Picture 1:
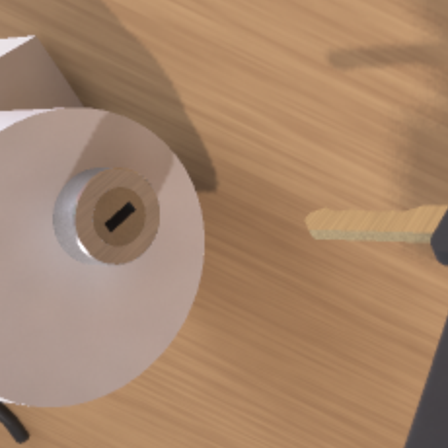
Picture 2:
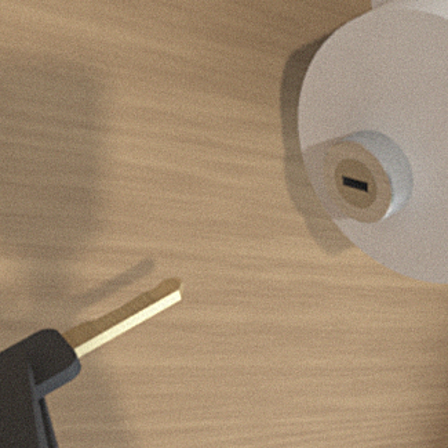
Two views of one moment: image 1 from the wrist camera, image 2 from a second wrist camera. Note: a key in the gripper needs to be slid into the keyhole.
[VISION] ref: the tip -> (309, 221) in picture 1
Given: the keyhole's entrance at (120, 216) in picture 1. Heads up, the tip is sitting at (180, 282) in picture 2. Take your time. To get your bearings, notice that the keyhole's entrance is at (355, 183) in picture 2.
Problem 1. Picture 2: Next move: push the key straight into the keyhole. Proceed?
Yes. It's lined up and straight, so slide it straight in.
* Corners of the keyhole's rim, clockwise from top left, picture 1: (103, 223), (129, 200), (135, 210), (110, 233)
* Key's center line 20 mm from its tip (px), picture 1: (388, 222)
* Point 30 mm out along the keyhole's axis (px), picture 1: (215, 219)
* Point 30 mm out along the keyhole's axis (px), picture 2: (264, 235)
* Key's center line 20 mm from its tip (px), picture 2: (114, 320)
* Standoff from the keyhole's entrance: 56 mm
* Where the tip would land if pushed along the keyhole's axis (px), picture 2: (355, 184)
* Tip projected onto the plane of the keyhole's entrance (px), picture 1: (119, 216)
